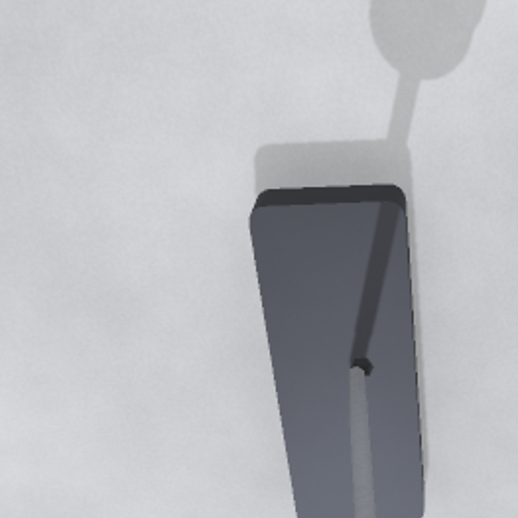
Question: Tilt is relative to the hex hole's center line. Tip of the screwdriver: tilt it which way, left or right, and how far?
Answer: 6° to the right
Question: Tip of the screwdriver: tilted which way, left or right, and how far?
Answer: 6° to the left
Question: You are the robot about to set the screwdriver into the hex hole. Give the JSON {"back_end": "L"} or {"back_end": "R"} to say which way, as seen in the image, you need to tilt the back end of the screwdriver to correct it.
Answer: {"back_end": "L"}
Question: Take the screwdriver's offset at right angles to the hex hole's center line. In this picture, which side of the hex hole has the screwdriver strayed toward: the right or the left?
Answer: It has strayed toward the left.
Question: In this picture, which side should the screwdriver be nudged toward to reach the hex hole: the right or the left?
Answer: It should be nudged toward the right.
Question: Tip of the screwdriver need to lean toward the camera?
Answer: No
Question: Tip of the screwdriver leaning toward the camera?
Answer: Yes
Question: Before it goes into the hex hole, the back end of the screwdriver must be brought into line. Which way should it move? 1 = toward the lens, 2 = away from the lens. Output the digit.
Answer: 1
